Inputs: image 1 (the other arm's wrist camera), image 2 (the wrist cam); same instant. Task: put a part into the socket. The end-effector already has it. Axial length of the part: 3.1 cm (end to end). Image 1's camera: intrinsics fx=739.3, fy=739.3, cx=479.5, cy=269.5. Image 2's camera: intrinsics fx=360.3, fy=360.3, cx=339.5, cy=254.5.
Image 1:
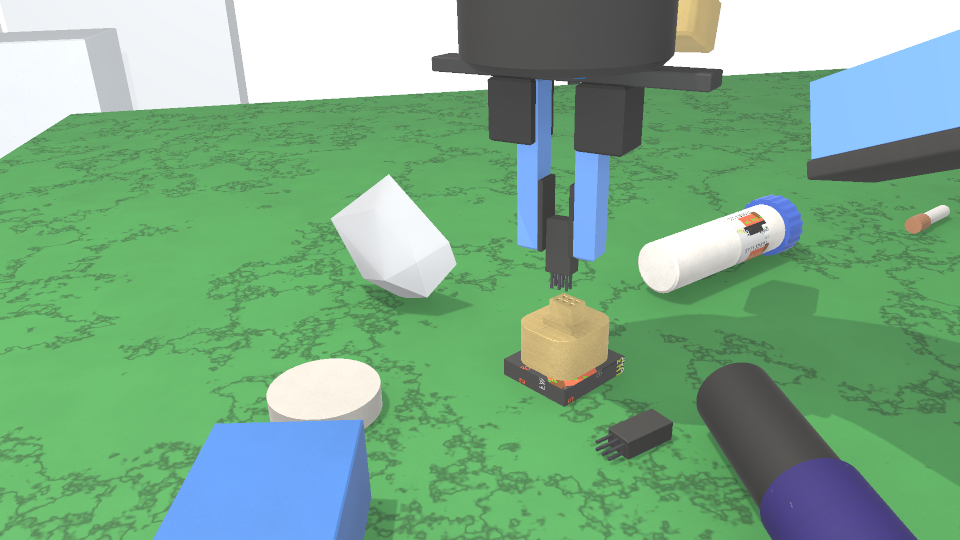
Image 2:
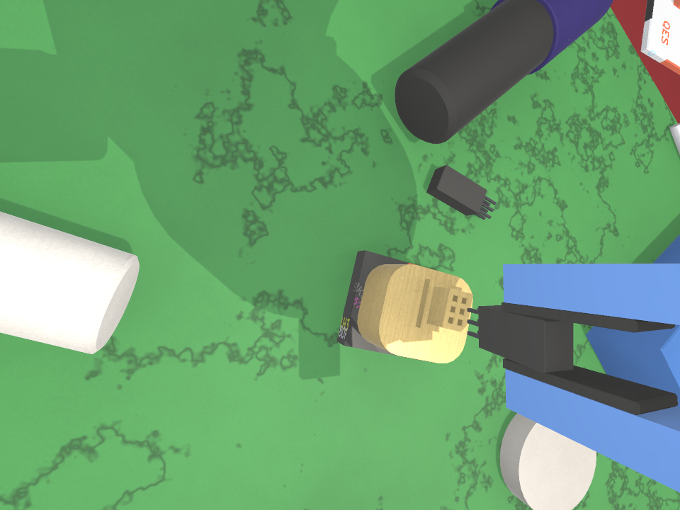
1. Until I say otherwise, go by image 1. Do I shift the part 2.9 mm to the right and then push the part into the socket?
Not yet. Swing the part's rear end 5° nearer to the camera, pivoting on its leading end. Turn it 15° clockwise, as seen from its rear end. Then make that move, and push it straight in.
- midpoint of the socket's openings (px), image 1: x=567, y=300
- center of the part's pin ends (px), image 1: x=560, y=288
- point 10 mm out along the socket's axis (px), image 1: x=568, y=279
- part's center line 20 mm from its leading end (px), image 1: x=562, y=243
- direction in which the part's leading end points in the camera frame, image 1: [0.00, 0.95, 0.32]
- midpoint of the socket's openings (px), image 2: x=457, y=310
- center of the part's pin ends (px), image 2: x=473, y=321
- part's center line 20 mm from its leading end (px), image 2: x=522, y=335
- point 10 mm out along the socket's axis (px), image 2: x=479, y=314
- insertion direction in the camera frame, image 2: [-0.33, 0.03, 0.94]
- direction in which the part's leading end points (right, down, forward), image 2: [-0.25, 0.00, 0.97]
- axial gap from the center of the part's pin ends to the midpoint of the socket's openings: 5.6 mm
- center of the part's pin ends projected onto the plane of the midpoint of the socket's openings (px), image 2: x=461, y=318
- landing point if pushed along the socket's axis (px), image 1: x=560, y=300
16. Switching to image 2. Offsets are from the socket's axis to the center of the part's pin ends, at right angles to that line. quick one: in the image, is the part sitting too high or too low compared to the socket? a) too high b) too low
b
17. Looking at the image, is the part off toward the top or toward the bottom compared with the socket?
It's off toward the bottom of the image.
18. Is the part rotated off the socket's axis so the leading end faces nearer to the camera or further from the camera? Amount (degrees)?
further, 4°
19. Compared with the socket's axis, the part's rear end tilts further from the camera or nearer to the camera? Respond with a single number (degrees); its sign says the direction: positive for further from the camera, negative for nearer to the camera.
-4
